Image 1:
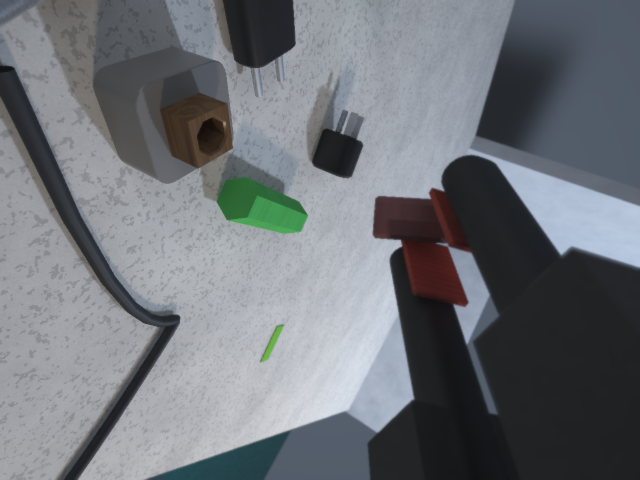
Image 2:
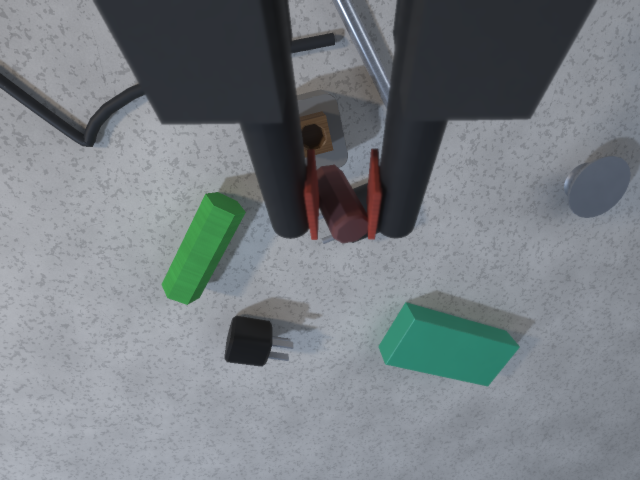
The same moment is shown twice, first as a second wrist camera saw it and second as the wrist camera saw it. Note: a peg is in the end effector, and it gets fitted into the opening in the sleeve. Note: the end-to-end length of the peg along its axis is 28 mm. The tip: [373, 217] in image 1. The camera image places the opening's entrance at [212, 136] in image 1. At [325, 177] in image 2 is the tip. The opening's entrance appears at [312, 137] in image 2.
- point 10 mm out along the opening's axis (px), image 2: [315, 141]
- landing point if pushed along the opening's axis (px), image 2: [306, 137]
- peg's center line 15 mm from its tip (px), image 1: [422, 220]
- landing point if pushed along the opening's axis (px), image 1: [212, 145]
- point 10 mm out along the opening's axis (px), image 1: [232, 144]
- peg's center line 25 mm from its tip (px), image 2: [350, 225]
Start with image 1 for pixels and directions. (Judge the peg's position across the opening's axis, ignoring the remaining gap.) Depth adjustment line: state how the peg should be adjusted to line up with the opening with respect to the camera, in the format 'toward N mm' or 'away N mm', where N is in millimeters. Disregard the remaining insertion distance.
toward 1.4 mm
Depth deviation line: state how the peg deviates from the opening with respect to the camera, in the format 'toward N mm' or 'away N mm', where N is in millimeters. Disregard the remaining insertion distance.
away 1.4 mm
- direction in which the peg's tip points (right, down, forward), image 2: [-0.33, -0.73, 0.60]
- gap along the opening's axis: 69.7 mm
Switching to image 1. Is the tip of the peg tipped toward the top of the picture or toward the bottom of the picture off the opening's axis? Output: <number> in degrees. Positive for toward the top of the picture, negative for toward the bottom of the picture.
-20
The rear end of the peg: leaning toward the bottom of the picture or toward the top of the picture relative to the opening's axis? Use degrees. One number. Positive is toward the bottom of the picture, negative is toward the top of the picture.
-20
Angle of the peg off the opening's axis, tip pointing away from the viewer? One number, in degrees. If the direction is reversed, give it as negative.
-14
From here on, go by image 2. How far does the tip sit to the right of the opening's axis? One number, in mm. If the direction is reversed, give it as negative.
-3.6
